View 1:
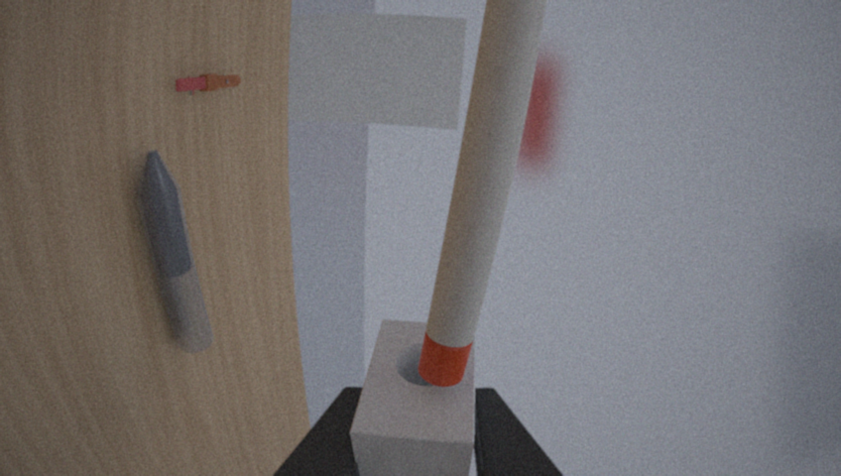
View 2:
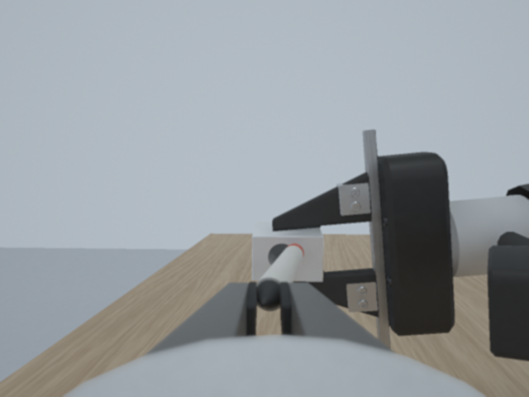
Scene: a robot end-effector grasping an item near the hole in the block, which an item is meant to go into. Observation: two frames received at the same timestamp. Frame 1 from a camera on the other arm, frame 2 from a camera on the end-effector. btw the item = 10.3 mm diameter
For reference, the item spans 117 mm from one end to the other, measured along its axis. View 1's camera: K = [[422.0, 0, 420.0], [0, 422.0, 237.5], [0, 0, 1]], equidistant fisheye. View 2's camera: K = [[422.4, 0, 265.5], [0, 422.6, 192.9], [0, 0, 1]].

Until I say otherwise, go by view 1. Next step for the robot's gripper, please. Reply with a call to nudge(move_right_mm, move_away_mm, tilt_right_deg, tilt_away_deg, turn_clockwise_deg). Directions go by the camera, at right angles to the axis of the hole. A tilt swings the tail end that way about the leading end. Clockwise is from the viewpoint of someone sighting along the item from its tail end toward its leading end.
nudge(-3.0, 7.2, -9, -6, 0)
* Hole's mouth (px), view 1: [427, 363]
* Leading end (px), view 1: [440, 374]
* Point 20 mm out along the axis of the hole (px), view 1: [428, 295]
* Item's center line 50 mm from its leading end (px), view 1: [489, 151]
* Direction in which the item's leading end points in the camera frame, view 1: [-0.16, 0.92, 0.35]
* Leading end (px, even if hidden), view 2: [294, 252]
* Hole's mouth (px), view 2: [281, 257]
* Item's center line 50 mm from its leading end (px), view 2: [286, 267]
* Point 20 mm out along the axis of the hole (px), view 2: [282, 268]
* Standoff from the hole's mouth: 3 mm
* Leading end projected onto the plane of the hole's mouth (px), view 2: [294, 251]
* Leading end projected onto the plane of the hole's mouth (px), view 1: [439, 384]

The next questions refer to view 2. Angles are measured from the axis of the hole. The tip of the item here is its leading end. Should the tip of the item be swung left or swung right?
It should be swung left.

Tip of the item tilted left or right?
Right

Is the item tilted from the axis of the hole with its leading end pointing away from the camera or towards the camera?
Away

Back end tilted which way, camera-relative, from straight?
Toward the camera.
